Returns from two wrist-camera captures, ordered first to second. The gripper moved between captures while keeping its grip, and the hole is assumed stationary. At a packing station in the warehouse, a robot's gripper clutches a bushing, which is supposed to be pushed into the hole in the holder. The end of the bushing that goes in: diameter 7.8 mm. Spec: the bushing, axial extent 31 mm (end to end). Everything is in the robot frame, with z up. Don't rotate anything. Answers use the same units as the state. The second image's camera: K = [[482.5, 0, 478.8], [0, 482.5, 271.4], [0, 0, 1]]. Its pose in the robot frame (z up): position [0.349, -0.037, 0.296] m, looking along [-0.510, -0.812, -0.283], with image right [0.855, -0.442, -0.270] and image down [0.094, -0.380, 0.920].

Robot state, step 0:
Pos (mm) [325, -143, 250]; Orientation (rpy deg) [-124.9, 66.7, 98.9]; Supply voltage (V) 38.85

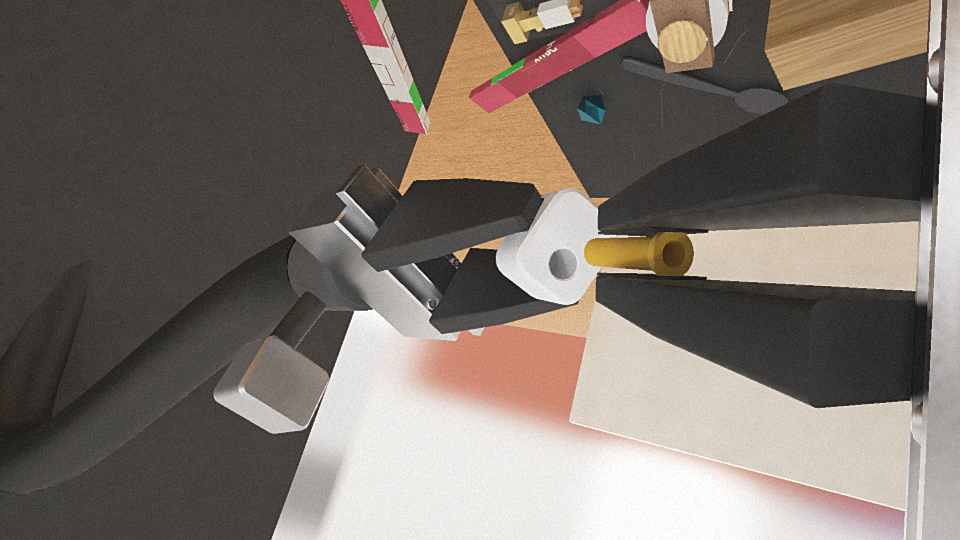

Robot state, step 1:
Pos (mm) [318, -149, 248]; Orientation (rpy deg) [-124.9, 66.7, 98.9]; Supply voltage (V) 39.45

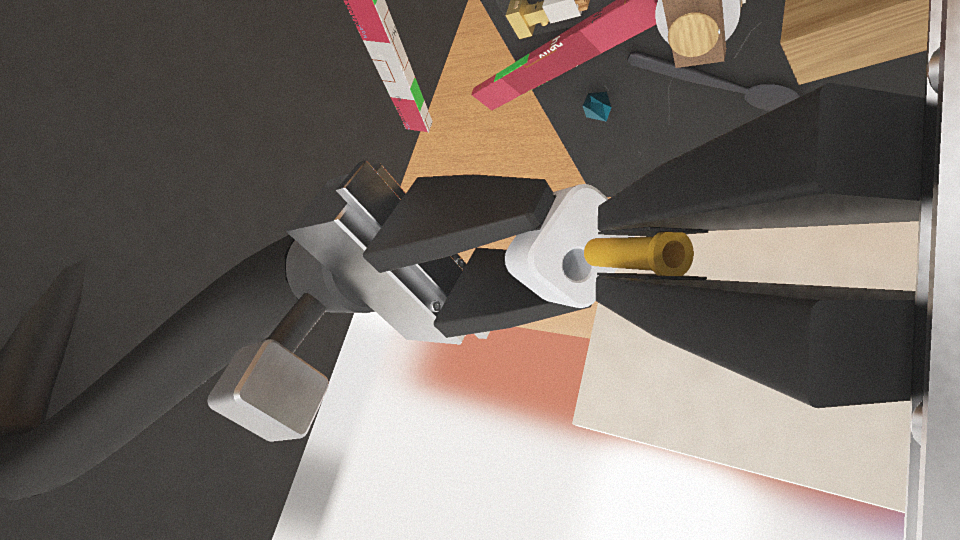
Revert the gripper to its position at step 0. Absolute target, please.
[325, -143, 250]
